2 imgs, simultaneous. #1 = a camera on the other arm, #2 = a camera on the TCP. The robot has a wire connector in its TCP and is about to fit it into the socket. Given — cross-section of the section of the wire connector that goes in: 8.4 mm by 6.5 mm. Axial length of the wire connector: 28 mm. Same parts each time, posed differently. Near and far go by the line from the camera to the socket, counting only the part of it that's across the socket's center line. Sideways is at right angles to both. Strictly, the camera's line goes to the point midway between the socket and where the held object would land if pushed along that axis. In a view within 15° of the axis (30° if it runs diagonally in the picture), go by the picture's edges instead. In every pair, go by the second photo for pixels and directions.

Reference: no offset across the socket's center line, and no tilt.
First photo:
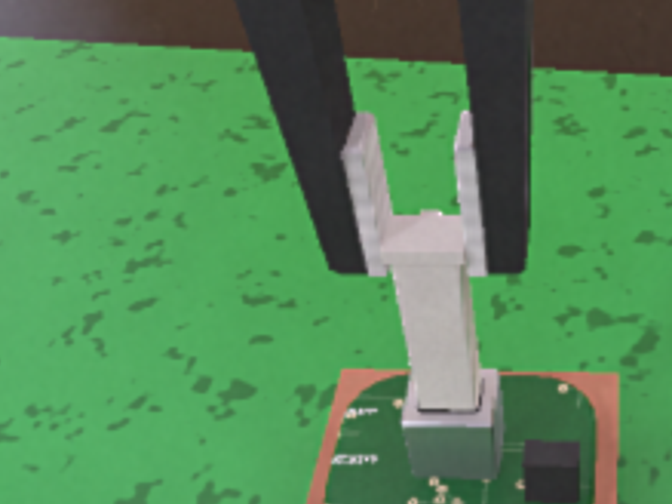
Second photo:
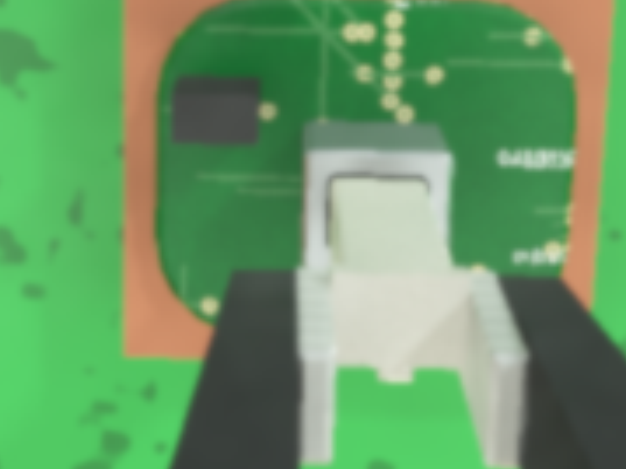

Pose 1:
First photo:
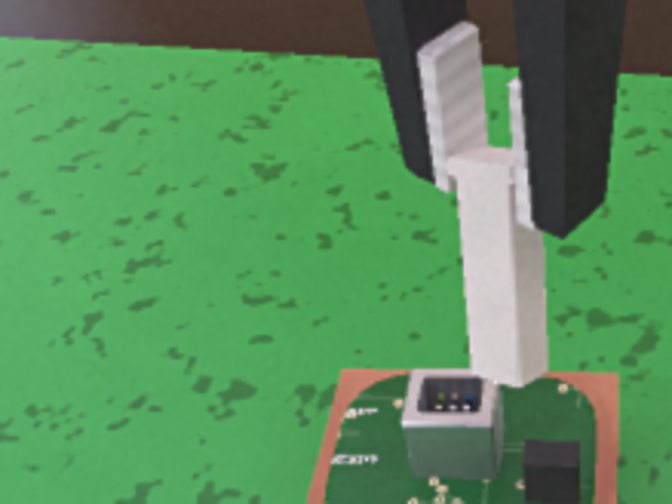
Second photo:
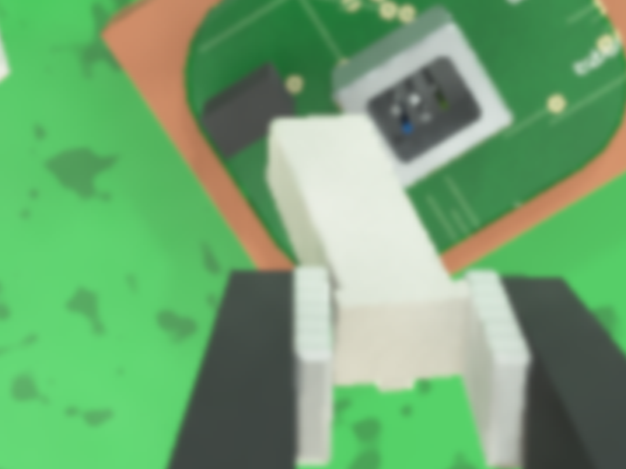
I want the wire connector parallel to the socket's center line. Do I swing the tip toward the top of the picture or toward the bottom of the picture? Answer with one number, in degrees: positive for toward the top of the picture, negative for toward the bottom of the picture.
-16

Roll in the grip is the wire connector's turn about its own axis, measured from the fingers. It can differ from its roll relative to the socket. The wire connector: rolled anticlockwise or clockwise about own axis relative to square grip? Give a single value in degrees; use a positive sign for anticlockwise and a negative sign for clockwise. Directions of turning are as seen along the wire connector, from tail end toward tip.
-2

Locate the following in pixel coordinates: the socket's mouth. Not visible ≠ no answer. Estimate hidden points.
x=424, y=110

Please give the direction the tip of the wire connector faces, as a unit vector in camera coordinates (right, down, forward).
[-0.21, -0.49, 0.85]

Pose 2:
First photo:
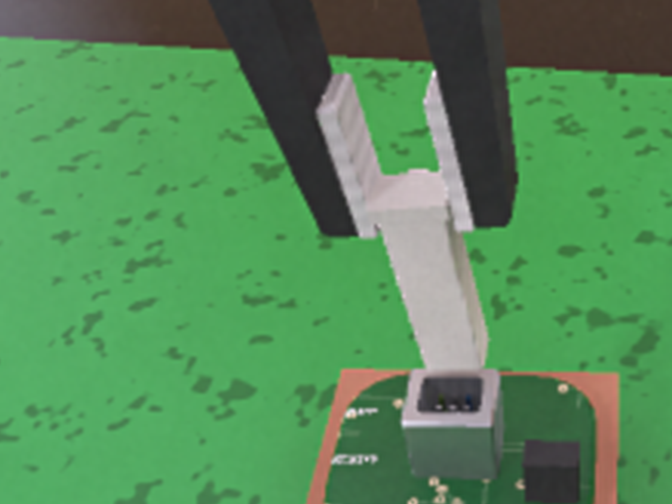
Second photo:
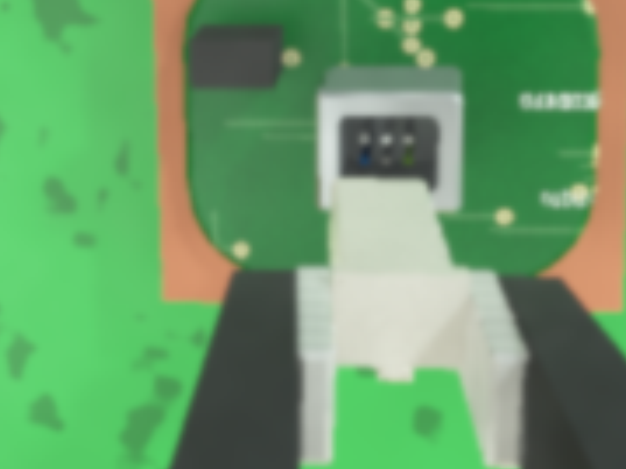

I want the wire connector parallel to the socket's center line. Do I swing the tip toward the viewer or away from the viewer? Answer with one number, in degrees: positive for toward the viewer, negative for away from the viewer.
+2

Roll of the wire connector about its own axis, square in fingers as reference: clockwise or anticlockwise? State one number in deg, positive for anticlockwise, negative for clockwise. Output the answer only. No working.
0

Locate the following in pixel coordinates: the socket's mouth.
x=388, y=154

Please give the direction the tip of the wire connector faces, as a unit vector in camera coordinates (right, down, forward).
[0.00, -0.23, 0.97]

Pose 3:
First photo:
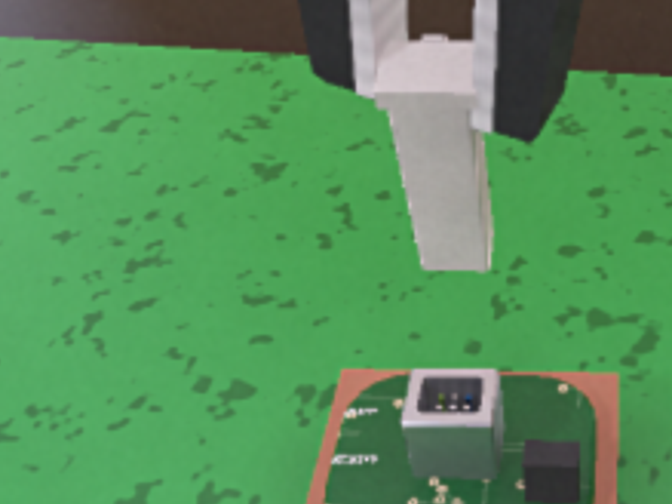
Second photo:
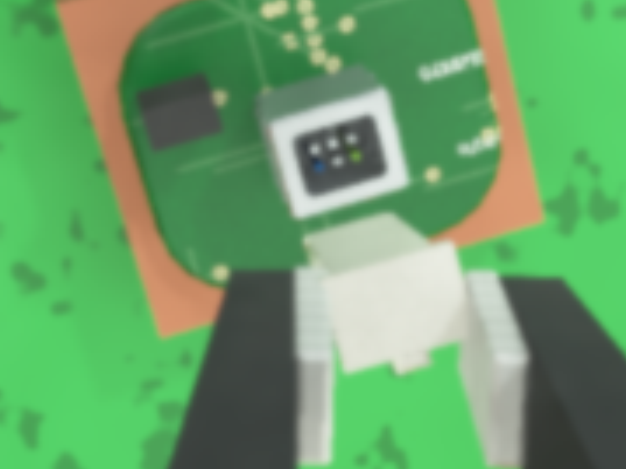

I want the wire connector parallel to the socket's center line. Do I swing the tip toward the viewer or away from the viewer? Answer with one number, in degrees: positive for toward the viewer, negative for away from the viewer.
+13

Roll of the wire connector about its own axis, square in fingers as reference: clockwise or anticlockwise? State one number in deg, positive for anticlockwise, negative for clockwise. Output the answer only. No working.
+17

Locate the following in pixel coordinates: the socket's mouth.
x=340, y=156

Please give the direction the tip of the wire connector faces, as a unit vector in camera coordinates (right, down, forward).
[-0.06, -0.06, 1.00]
